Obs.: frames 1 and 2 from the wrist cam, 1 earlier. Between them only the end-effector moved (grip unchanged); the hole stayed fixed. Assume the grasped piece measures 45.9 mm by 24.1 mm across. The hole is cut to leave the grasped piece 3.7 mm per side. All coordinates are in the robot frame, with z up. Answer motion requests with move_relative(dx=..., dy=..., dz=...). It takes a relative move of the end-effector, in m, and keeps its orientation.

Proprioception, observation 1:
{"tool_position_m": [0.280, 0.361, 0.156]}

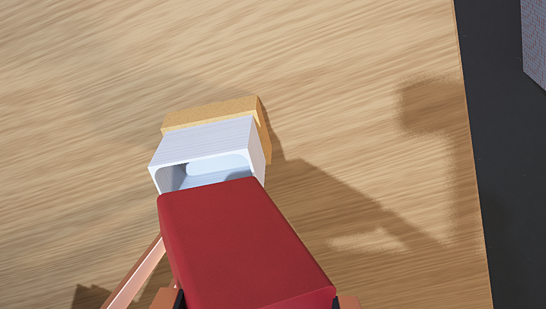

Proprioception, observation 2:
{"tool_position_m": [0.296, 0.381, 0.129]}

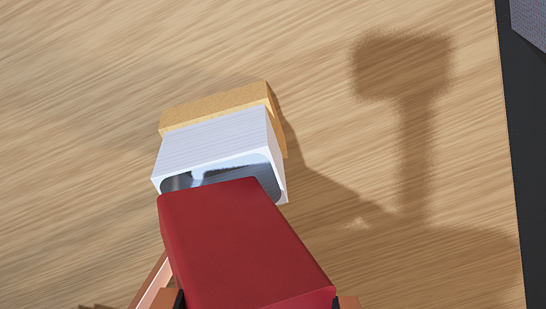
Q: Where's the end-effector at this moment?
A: [0.296, 0.381, 0.129]
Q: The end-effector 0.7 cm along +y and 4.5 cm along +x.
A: move_relative(dx=0.045, dy=0.007, dz=0.000)
